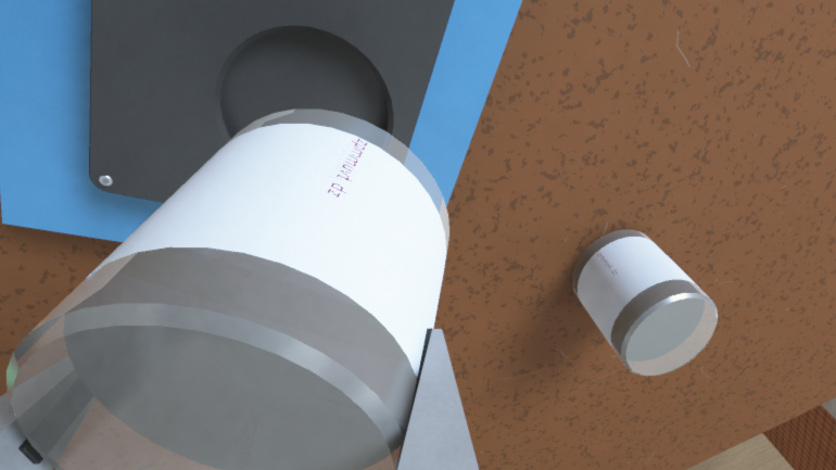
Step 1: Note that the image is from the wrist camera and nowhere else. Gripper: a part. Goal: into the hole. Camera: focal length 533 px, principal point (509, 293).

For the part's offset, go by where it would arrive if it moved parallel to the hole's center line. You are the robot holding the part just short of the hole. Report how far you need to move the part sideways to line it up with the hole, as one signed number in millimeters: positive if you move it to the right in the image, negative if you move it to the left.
-5.6 mm
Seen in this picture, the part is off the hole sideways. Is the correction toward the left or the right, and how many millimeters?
Toward the left, 5.6 mm
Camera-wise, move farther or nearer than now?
Farther
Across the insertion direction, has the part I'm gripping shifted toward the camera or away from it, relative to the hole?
It has shifted toward the camera.
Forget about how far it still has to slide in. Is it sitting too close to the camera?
Yes
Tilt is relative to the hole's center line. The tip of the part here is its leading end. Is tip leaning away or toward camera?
toward
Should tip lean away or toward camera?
away
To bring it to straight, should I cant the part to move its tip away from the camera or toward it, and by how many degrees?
Tip away from the camera, 4°
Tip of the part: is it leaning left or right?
Right.
